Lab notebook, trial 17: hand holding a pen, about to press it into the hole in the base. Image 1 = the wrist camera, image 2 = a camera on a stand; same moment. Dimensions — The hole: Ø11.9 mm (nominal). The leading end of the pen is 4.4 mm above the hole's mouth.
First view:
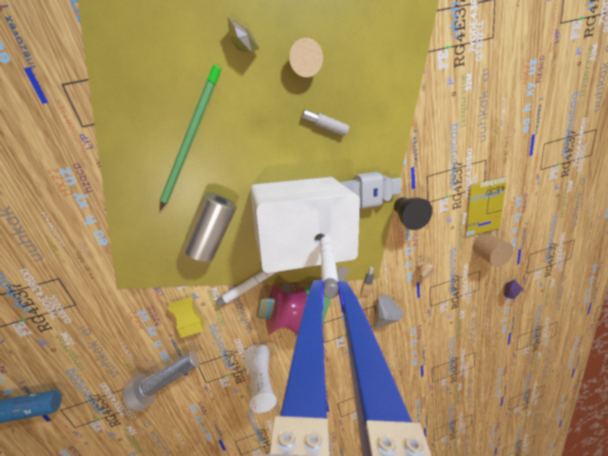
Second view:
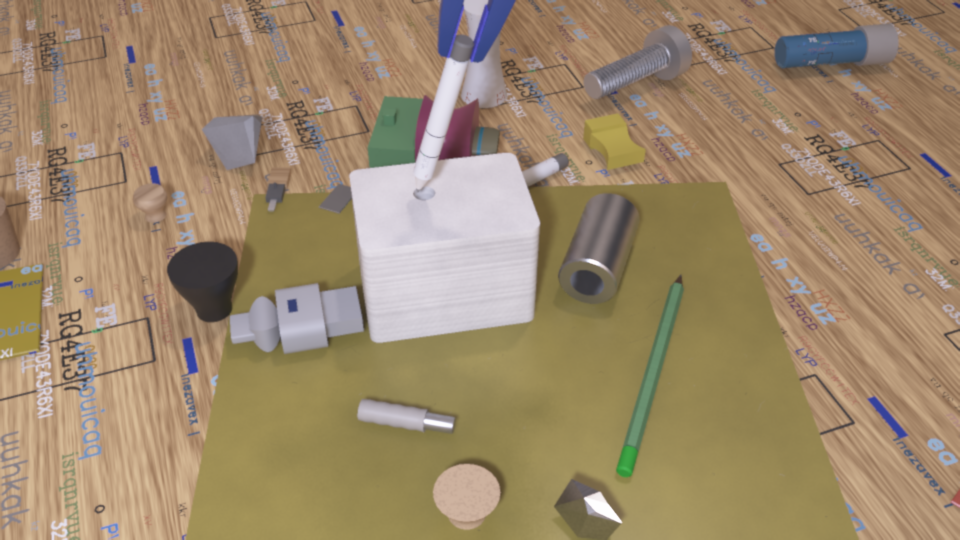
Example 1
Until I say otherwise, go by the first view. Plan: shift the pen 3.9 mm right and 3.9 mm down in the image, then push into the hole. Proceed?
No. That move goes the wrong way. Tilt the pen's back end 15° right and 3° down in the image, pivoting on its leading end. Move the pen 3.9 mm left and 3.9 mm down in the image. Then slide it straight in.

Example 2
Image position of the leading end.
[325, 236]

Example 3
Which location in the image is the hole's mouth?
[320, 239]

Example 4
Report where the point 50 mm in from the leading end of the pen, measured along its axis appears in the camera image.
[327, 260]

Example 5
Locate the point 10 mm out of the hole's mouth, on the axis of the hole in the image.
[323, 243]

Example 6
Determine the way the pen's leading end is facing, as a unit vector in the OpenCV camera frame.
[0.03, -0.34, 0.94]

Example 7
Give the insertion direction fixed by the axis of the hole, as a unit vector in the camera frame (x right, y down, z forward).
[-0.23, -0.37, 0.90]

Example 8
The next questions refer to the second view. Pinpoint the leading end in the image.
[417, 192]

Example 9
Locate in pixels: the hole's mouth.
[424, 193]

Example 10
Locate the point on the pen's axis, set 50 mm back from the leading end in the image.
[440, 116]

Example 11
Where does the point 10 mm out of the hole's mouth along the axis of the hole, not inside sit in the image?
[423, 178]

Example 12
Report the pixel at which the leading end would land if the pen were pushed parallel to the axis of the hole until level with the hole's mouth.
[417, 198]

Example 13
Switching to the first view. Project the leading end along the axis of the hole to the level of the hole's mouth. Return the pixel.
[324, 234]

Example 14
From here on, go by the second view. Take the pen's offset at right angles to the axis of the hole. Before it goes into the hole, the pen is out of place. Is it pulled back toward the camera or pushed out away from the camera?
Pulled back

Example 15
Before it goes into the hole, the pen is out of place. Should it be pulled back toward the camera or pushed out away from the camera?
Pushed out

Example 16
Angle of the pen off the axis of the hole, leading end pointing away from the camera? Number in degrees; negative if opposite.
2

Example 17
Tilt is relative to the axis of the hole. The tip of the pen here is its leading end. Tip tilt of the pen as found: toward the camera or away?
As found, the tip is tilted 2° away from the camera.
